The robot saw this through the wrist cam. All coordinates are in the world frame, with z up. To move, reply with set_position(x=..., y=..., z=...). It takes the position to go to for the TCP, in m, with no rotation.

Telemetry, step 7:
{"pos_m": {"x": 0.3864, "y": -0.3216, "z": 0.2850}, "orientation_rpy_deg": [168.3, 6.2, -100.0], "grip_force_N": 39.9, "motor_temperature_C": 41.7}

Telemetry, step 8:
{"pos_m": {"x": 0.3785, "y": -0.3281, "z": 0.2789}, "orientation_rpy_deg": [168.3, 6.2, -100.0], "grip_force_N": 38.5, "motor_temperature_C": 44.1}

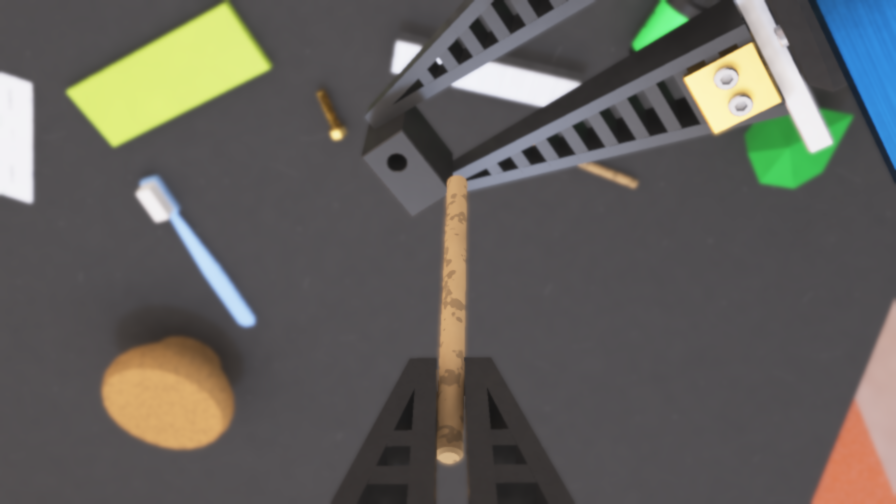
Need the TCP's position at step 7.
{"x": 0.3864, "y": -0.3216, "z": 0.2850}
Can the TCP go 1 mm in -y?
set_position(x=0.3785, y=-0.3291, z=0.2789)
